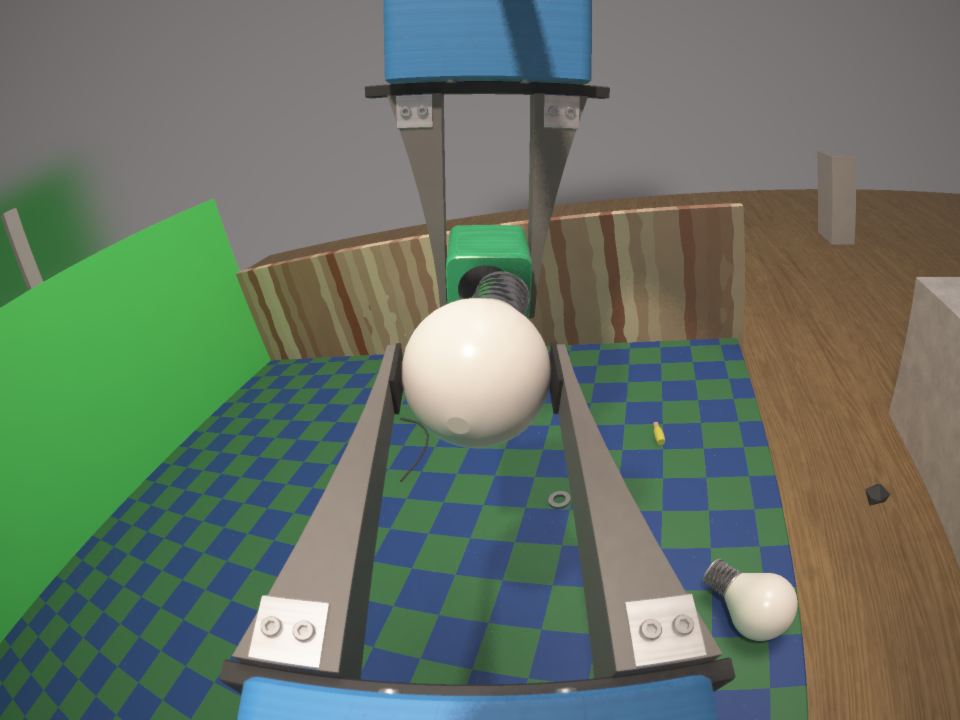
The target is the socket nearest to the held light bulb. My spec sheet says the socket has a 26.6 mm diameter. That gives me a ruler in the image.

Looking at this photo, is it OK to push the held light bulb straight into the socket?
Not yet. Swing the held light bulb's tail end 13 degrees right, pivoting on its leading end. Shift the held light bulb 8.4 mm left. Then push it straight in.
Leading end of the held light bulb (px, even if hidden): [503, 293]
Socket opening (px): [485, 289]
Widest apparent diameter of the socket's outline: 55 px
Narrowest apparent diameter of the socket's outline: 47 px
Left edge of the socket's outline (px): [458, 291]
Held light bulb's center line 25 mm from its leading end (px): [493, 323]
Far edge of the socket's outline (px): [487, 312]
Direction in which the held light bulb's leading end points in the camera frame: [0.22, -0.62, 0.76]
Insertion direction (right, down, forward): [0.00, -0.63, 0.77]
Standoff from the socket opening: 4.9 mm
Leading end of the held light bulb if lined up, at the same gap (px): [485, 294]
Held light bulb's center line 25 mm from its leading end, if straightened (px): [506, 323]
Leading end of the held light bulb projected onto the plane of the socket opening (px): [502, 288]
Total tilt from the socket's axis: 13 degrees
